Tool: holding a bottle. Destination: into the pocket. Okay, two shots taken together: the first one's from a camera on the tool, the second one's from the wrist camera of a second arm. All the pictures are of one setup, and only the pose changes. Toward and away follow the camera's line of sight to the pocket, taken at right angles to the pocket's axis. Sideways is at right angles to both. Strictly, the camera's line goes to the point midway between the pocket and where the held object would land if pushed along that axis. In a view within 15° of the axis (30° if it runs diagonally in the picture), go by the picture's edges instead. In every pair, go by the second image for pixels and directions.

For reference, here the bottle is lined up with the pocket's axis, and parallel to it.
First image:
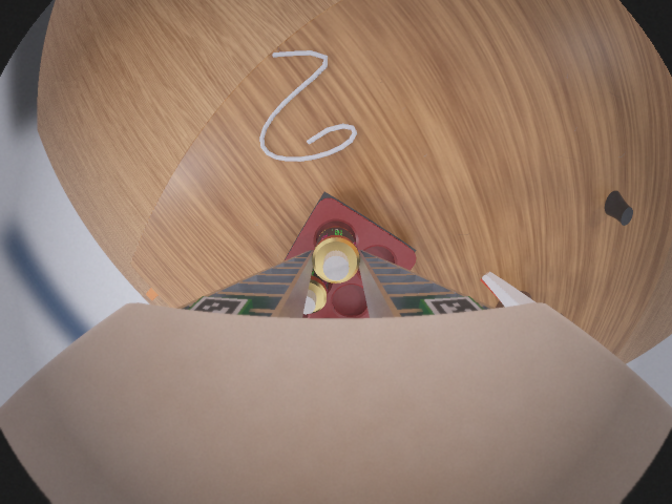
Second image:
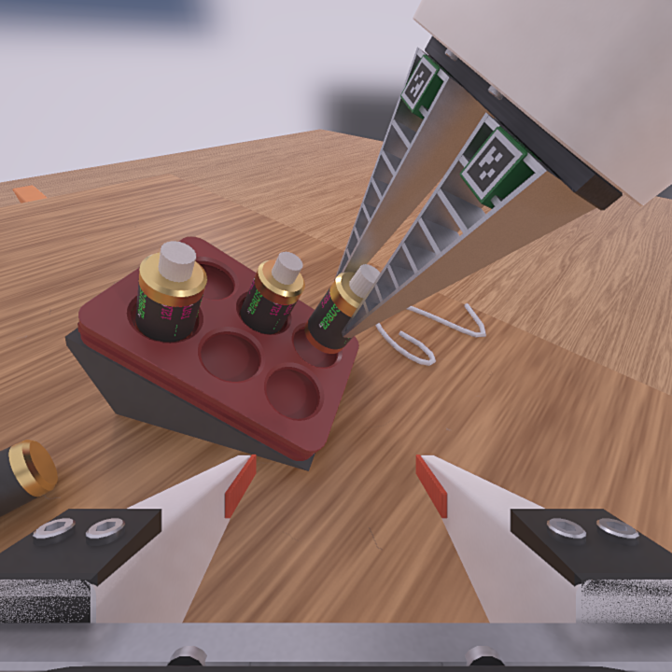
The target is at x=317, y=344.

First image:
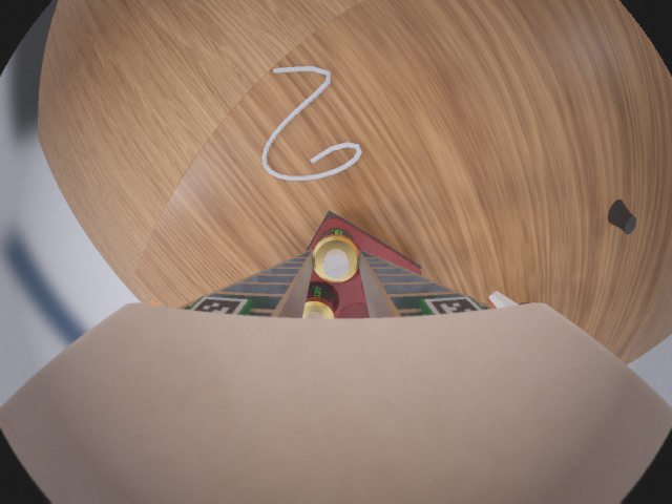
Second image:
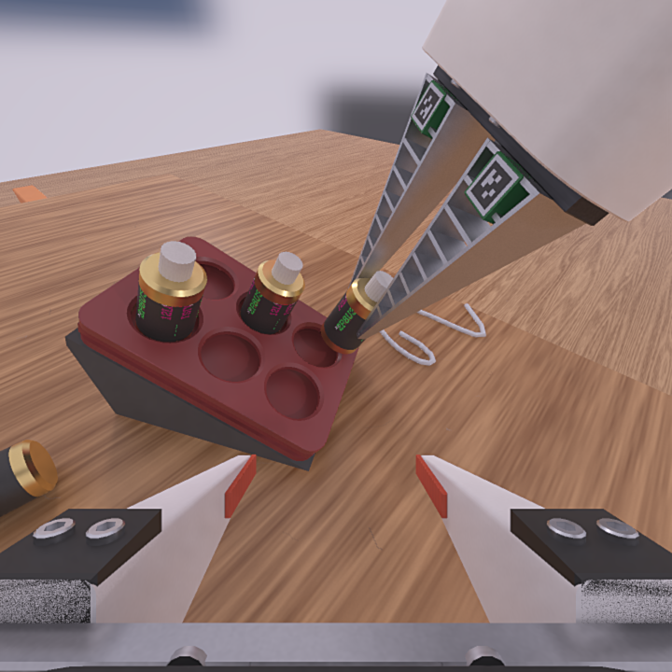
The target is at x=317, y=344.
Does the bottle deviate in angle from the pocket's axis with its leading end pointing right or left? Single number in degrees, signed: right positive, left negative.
0
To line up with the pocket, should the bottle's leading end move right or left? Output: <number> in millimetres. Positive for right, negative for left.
-8
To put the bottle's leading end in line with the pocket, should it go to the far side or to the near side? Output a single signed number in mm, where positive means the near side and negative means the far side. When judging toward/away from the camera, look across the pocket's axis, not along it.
+14
